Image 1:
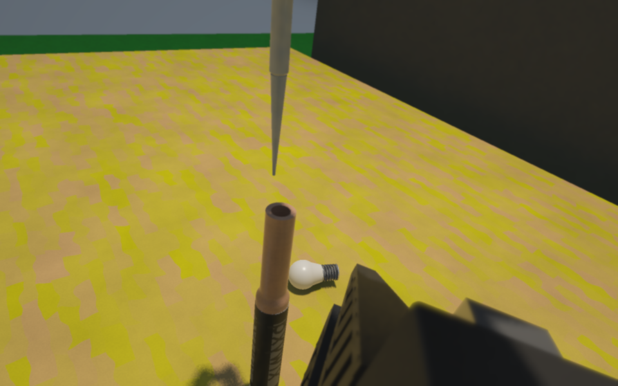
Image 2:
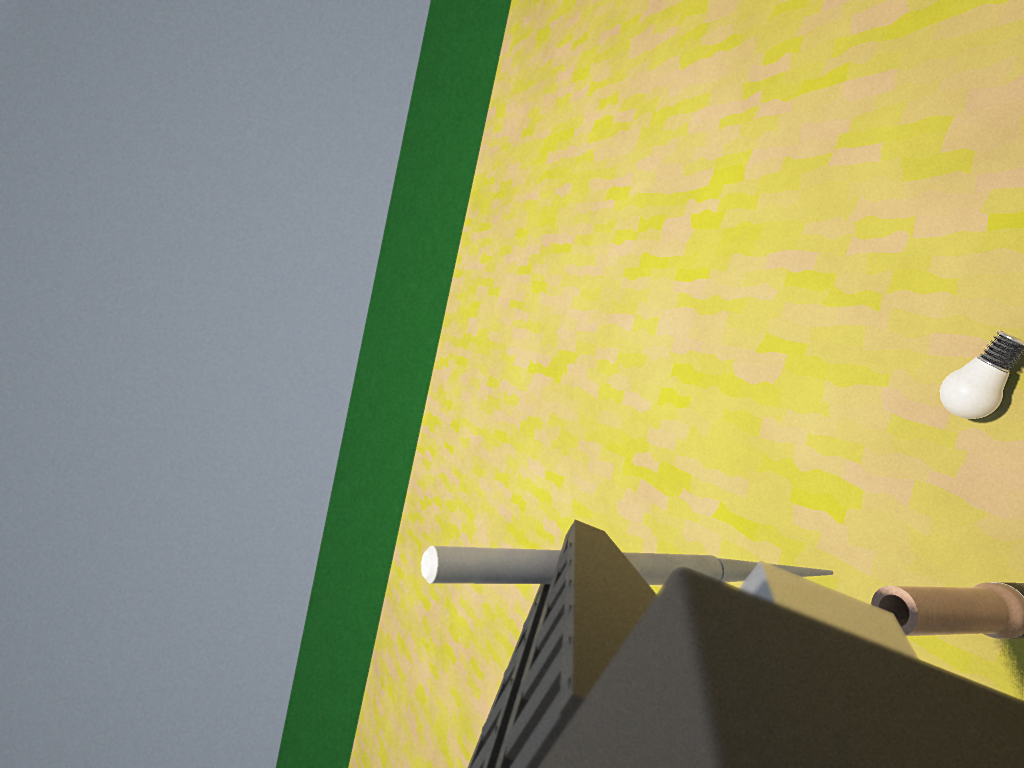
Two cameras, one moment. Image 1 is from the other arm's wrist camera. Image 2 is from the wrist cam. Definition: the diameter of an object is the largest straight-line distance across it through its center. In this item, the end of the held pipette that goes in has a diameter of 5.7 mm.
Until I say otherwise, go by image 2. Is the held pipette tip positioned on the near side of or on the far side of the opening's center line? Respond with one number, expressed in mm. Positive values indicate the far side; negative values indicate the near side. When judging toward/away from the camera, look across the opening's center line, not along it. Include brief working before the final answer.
Image 2: leading end at (831, 572), opening at (893, 610)
Image 1: leading end at (273, 175), opening at (280, 210)
Let g be the gap along the axis, d the offset away from image 2's camera, and s the offset downward in image 2
s ≈ -8.8 mm
In image 2 it looks 12.3 mm out along the axis: 0.53 g + 0.84 d + 0.04 s = 12.3
In image 1 it looks 13.7 mm out along the axis: 0.82 g + 0.29 d - 0.49 s = 13.7
Solving: g = 7.9 mm, d = 10.1 mm
Answer: 10.1
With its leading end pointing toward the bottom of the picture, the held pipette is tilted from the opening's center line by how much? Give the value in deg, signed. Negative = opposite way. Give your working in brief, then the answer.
Leading end at (831, 572)
50 mm back along its center line: (679, 569)
If it were straight, that would be at (683, 567)
The difference has a component of 2.2 px toward the bottom of the picture
At about 4.7 px/mm, that's 2.2 / 4.7 = 0.5 mm
Its rear end leans asin(0.5 / 50) = 1° that way, so its leading end points toward the top of the picture
Answer: -1
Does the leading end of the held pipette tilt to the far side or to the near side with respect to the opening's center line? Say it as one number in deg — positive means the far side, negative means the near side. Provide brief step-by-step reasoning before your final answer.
Leading end at (831, 572)
50 mm back along its center line: (679, 569)
If it were straight, that would be at (683, 567)
The difference has a component of 4.1 px to the far side
At about 3.16 px/mm, that's 4.1 / 3.16 = 1.3 mm
Its rear end leans asin(1.3 / 50) = 1° that way, so its leading end points to the near side
Answer: -1
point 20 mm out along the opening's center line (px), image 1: (285, 164)
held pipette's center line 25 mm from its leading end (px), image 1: (276, 114)
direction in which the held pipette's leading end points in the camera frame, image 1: [-0.09, 0.85, 0.52]
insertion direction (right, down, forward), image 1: [-0.12, 0.84, 0.52]
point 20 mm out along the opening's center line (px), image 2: (840, 610)
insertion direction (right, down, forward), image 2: [0.88, 0.16, 0.45]
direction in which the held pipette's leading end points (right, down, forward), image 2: [0.89, 0.14, 0.44]
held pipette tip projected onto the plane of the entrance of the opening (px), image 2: (850, 573)
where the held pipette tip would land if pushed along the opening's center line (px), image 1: (272, 191)
